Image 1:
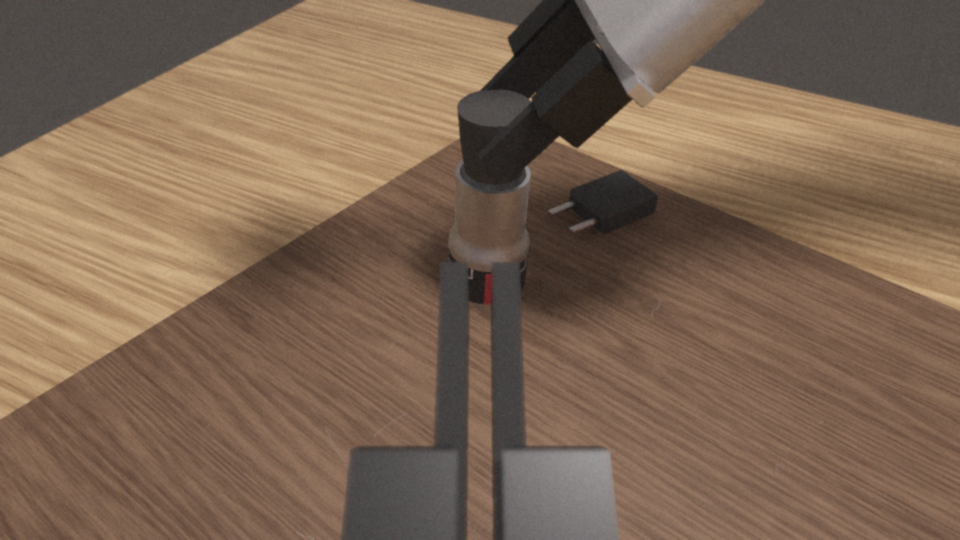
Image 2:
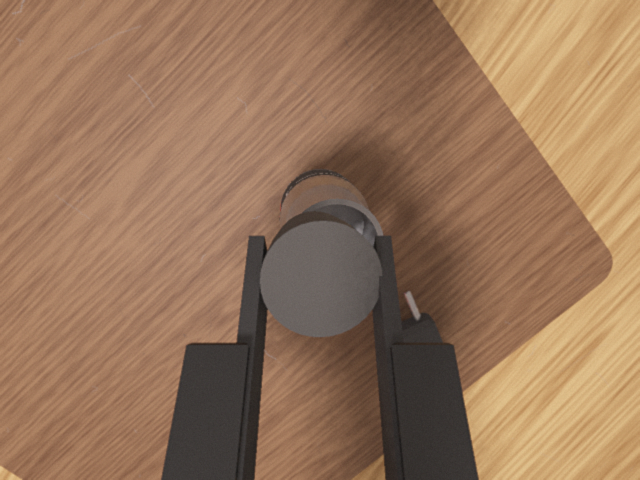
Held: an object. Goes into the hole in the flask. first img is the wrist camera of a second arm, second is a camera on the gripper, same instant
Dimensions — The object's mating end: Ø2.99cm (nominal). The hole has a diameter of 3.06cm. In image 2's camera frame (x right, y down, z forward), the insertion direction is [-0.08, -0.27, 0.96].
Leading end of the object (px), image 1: [494, 167]
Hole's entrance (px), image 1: [493, 172]
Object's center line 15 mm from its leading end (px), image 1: [494, 138]
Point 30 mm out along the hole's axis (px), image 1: [496, 113]
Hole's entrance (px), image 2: [335, 247]
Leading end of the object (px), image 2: [313, 250]
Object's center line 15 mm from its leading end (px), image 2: [317, 264]
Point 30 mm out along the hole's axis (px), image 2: [348, 278]
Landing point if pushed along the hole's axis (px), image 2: [312, 244]
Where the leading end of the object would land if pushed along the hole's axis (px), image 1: [493, 182]
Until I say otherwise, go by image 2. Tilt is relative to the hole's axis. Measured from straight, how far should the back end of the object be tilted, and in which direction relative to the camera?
2°, away from the camera
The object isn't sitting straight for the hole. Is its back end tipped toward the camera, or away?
Toward
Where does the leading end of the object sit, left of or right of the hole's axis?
Left
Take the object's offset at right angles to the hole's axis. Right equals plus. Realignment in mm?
7.4 mm
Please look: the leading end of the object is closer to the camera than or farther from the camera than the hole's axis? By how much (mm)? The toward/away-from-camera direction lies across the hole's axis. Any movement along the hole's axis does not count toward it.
3.8 mm closer
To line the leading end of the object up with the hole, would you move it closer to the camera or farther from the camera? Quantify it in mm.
3.8 mm farther
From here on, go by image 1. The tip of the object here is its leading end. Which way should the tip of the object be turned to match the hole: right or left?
Left
